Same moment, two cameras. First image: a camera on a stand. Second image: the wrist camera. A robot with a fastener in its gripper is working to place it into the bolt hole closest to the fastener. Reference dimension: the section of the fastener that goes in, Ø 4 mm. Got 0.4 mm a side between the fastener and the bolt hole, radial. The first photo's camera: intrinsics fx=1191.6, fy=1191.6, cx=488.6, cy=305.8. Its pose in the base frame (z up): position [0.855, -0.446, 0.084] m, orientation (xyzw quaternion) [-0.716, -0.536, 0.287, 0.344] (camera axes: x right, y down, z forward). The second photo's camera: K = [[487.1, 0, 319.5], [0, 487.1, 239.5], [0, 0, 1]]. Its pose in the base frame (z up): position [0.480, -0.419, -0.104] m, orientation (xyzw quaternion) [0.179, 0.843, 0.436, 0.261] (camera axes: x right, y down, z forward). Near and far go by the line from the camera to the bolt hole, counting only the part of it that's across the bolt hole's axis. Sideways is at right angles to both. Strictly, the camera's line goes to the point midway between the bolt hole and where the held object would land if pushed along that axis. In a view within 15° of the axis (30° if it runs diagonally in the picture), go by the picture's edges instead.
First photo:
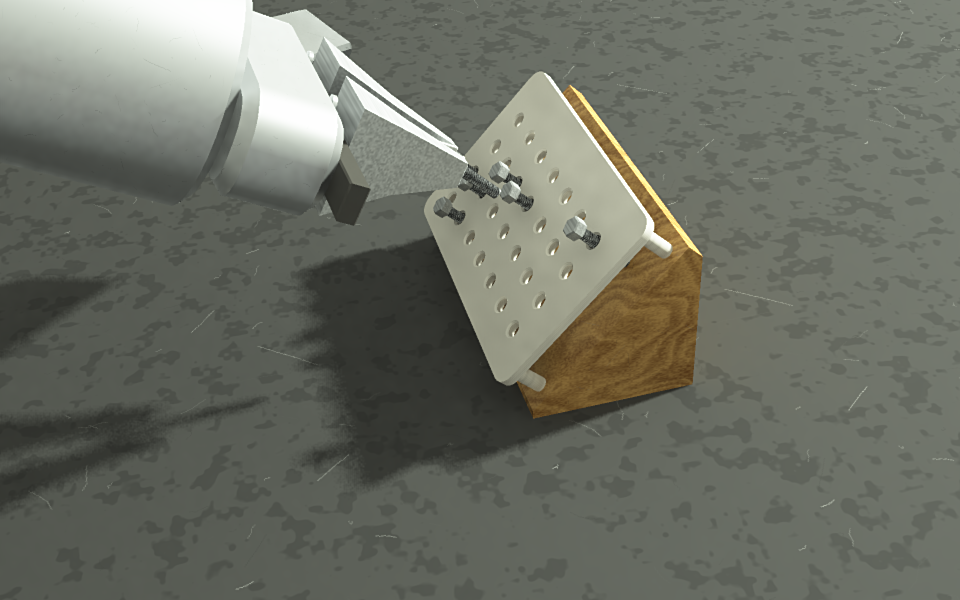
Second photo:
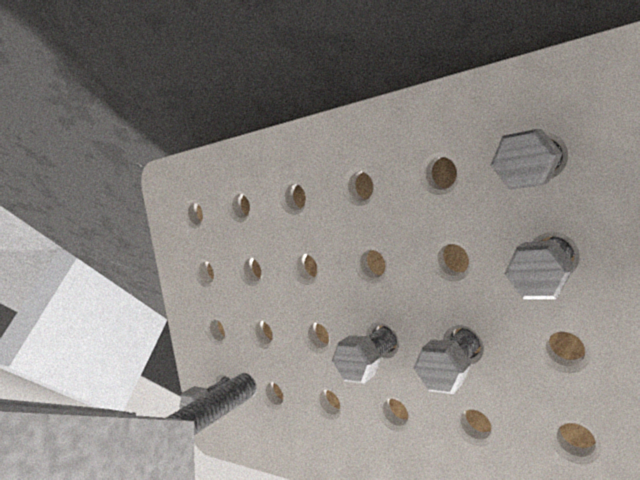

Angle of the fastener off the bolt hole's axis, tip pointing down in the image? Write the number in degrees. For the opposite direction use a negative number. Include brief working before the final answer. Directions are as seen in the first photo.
Tip at [496, 193]
10 mm back along its center line: [473, 178]
If it were straight, that would be at [474, 178]
The difference has a component of 0.3 px up in the image
At about 3.14 px/mm, that's 0.3 / 3.14 = 0.1 mm
Its rear end leans asin(0.1 / 10) = 1° that way, so its tip points down in the image
Answer: 1

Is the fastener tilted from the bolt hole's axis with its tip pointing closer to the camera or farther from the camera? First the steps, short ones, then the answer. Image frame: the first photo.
If it were straight, the fastener would be seen about 59° from end-on
It's seen about 62° from end-on
Its rear end leans 62 - 59 = 3° farther from the camera, so its tip points closer to the camera
Answer: closer

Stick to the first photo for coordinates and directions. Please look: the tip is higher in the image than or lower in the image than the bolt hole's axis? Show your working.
Tip at [496, 193], bolt hole at [539, 224]
Gap along the axis ≈ 19.8 mm
Pushed straight in, it lands at [539, 221]
Its miss has a component of 2.9 px up in the image
Scale that way ≈ 3.02 px/mm
Offset = 2.9 / 3.02 = 1.0 mm
Answer: higher

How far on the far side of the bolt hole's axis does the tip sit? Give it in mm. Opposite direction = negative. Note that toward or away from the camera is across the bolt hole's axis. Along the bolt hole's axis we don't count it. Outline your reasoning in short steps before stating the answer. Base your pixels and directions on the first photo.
The first photo: tip at [496, 193], bolt hole at [539, 224]
The second photo: tip at [247, 384], bolt hole at [316, 336]
Let g be the gap along the axis, d the offset away from the first photo's camera, and s the offset downward in the first photo
s ≈ -1.0 mm
In the first photo it looks 17.1 mm out along the axis: 0.84 g + 0.55 d = 17.1
In the second photo it looks 12.5 mm out along the axis: 0.67 g - 0.73 d - 0.12 s = 12.5
Solving: g = 19.7 mm, d = 1.1 mm
Answer: 1.1

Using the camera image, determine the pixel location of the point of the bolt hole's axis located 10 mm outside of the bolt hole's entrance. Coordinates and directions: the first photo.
[518, 211]

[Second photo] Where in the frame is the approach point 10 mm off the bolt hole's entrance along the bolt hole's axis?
[281, 356]

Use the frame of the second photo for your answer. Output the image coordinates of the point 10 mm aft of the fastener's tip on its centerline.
[198, 415]

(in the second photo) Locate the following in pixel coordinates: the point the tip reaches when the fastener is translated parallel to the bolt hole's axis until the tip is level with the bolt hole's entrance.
[322, 340]
